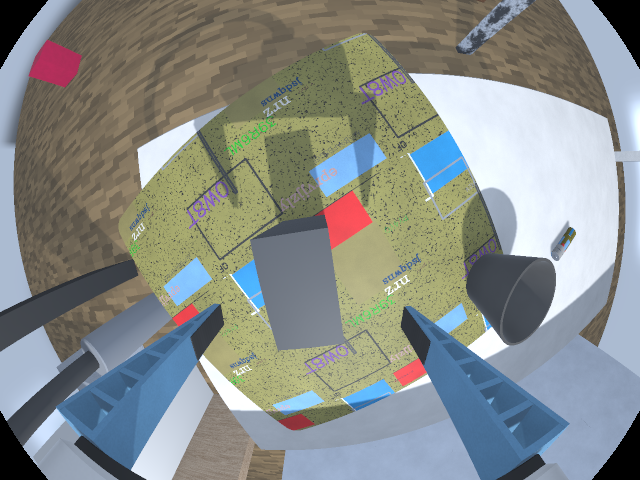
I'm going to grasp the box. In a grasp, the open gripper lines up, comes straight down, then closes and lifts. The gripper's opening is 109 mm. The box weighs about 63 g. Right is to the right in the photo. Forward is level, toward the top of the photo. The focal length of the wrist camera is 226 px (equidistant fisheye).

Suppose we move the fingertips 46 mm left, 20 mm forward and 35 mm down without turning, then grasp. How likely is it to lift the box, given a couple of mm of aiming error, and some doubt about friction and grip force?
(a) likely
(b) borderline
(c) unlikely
c

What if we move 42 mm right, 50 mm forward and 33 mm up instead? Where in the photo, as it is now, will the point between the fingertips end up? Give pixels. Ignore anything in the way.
(412, 246)

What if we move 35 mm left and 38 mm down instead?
(266, 292)

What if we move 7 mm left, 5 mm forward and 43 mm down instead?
(303, 284)

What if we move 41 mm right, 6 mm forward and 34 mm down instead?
(369, 288)

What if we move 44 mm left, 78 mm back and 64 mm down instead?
(271, 352)

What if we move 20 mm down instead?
(312, 304)

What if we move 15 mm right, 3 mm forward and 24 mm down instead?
(334, 298)

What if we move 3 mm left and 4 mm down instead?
(305, 316)
